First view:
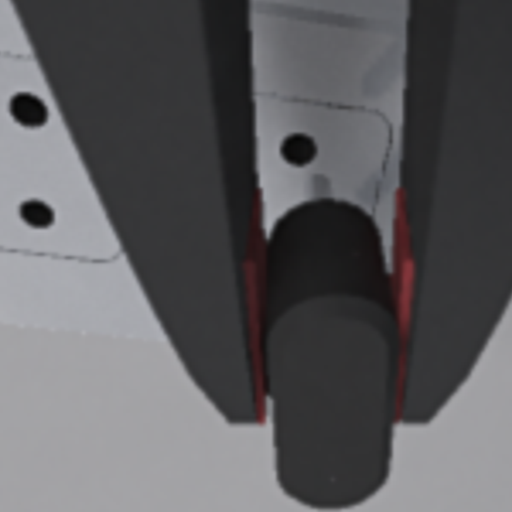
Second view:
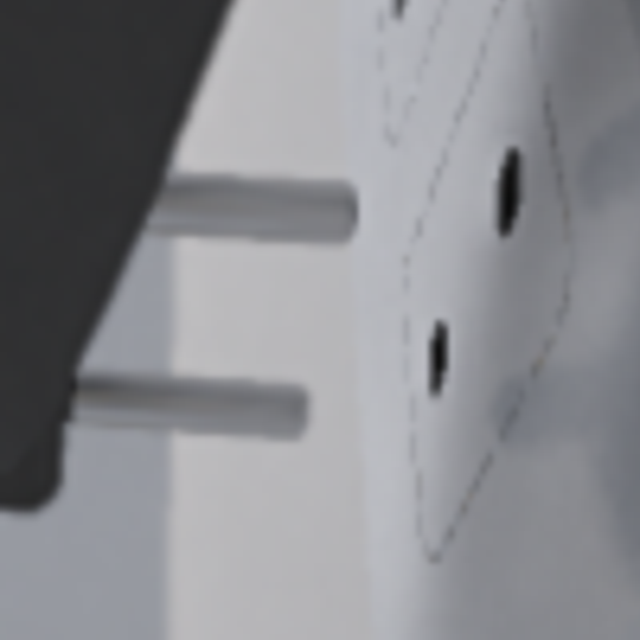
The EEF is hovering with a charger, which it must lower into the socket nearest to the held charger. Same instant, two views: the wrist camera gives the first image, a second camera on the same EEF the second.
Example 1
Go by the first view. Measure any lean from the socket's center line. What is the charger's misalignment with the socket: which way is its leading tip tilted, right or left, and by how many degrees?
Left, 2 degrees
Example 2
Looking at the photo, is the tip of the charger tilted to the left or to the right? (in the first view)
To the left.
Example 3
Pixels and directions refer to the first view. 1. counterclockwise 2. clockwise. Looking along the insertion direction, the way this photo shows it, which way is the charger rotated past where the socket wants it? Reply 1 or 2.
1
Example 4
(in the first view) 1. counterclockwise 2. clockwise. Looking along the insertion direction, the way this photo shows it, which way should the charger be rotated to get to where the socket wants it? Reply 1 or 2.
2
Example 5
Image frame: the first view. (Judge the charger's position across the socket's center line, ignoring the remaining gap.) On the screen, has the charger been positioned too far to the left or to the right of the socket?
It has been positioned too far to the right.
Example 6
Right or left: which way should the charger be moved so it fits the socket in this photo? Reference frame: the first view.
left
